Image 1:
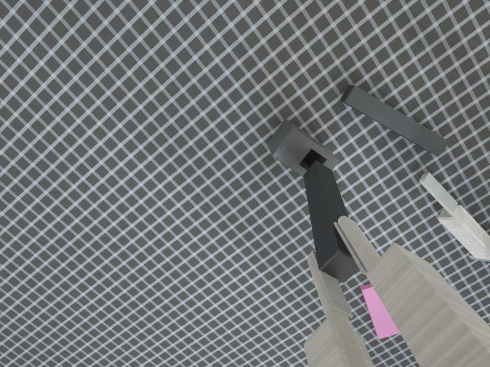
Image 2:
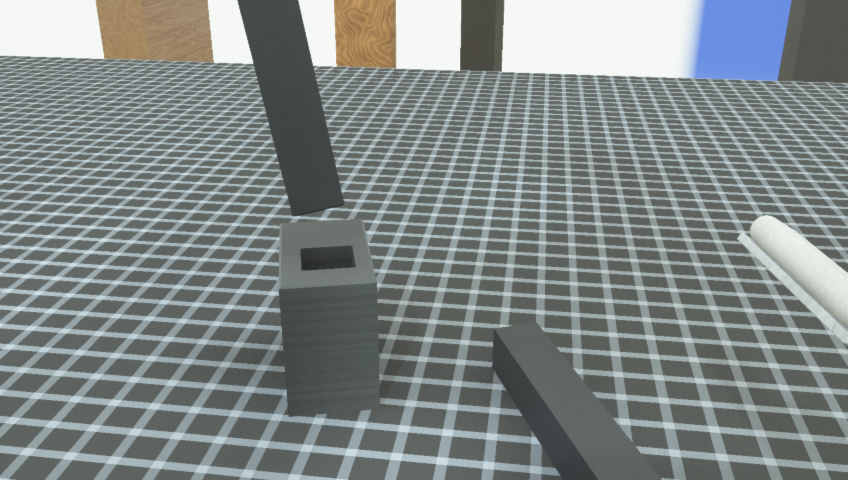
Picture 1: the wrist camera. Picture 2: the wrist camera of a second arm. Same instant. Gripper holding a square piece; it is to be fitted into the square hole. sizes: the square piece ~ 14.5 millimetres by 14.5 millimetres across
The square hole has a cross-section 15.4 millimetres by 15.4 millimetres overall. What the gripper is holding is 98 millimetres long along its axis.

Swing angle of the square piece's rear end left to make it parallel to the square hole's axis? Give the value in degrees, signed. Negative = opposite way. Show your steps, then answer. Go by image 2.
Tip at x=316, y=203
50 mm back along its center line: x=273, y=24
If it were straight, that would be at x=307, y=20
The difference has a component of 33.5 px left
At about 3.95 px/mm, that's 33.5 / 3.95 = 8.5 mm
Its rear end leans asin(8.5 / 50) = 10° that way, so its tip points right
Final answer: -10

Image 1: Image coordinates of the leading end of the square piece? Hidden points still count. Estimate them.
x=317, y=172

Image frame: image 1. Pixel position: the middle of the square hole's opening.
x=312, y=162

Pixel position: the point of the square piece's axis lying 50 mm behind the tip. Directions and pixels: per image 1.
x=327, y=210

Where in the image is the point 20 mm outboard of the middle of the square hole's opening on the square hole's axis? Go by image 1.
x=318, y=170

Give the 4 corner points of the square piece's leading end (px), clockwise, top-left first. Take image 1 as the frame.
x=315, y=160, x=330, y=170, x=319, y=183, x=304, y=174

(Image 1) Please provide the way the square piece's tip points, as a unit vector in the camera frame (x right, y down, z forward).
[0.09, -0.48, 0.87]

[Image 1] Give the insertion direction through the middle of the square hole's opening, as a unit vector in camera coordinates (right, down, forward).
[0.00, -0.35, 0.94]

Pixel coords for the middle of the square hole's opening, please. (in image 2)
x=327, y=257

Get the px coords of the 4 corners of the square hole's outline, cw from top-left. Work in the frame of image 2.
x=300, y=248, x=352, y=245, x=356, y=267, x=301, y=270

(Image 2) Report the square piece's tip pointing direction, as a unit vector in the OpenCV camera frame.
[0.17, 0.89, 0.42]

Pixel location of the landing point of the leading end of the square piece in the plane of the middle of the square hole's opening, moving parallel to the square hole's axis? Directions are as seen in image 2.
x=319, y=259

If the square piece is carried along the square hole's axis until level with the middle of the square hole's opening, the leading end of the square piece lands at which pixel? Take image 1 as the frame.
x=312, y=165

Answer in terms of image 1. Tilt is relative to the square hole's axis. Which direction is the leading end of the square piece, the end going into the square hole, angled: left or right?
right

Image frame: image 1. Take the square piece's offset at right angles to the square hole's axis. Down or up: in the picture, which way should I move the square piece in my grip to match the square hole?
up
